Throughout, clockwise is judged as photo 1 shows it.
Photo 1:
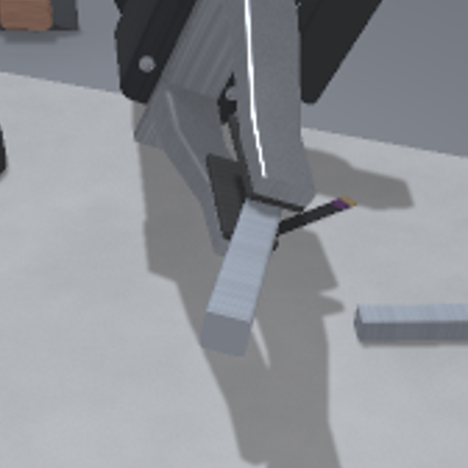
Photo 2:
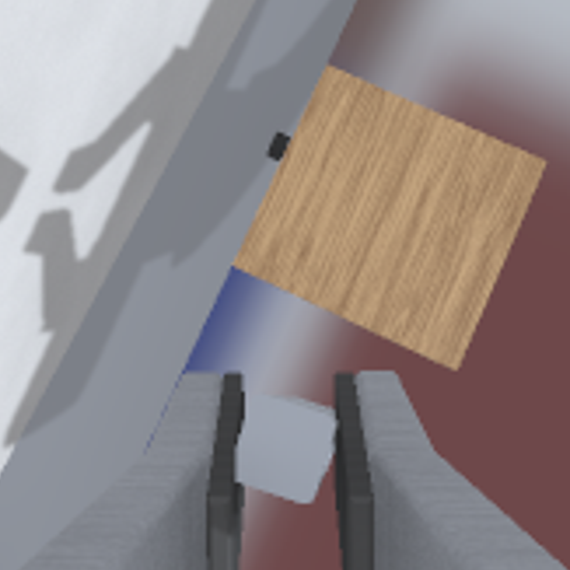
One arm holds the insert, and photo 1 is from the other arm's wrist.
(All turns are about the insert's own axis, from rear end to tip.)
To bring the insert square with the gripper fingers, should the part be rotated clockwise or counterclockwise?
Clockwise
